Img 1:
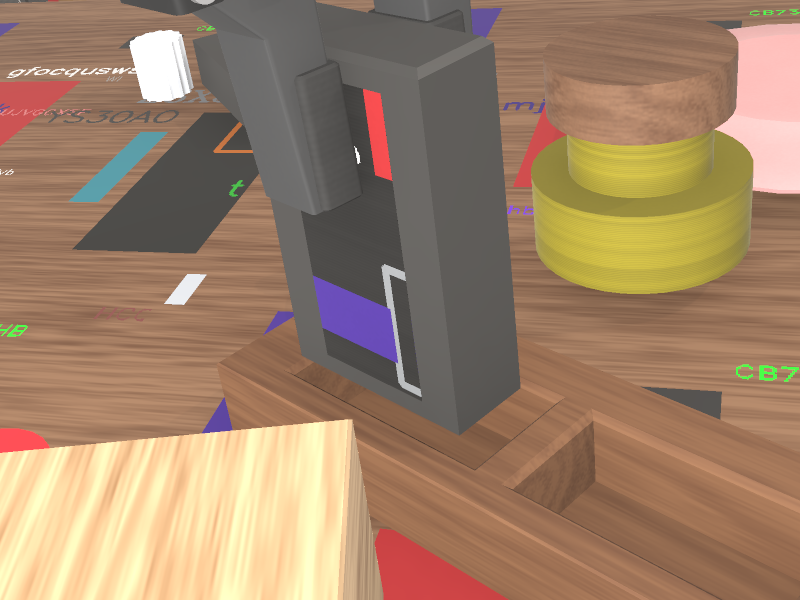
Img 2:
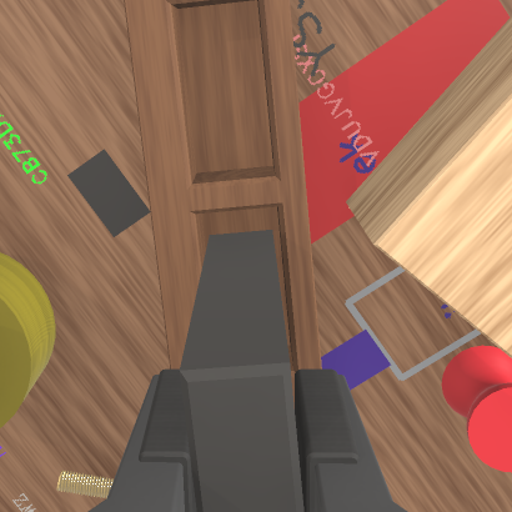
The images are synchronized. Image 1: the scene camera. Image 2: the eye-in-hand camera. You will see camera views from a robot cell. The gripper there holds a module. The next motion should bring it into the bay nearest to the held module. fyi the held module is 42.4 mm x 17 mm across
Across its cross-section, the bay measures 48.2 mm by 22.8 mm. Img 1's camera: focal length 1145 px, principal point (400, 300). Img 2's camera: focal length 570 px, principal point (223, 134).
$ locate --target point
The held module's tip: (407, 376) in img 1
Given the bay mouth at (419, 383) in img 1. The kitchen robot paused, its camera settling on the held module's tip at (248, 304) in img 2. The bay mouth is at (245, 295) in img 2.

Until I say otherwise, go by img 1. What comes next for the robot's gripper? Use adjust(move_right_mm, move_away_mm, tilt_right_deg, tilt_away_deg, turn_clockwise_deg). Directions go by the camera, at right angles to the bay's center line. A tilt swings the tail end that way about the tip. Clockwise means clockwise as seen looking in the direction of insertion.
adjust(2.0, -1.2, 0, 0, 0)
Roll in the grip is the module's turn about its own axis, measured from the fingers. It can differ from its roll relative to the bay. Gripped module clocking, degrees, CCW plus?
+5°
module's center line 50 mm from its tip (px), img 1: (374, 139)
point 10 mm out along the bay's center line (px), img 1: (413, 340)
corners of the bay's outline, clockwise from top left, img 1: (293, 369), (374, 317), (555, 398), (474, 463)
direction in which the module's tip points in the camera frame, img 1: [0.12, 0.84, 0.53]
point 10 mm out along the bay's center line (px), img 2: (245, 311)
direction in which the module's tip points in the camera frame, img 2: [0.05, -0.14, 0.99]
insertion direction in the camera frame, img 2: [0.04, -0.14, 0.99]
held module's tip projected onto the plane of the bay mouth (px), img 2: (248, 303)
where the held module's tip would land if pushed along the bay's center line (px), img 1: (408, 381)
